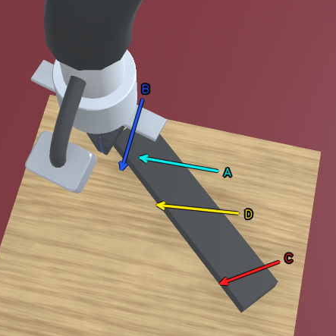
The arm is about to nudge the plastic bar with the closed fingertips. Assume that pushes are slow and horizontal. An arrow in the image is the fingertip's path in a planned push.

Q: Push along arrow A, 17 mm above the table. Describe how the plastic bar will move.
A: It slides, and turns counterclockwise by about 15° (seen from above).
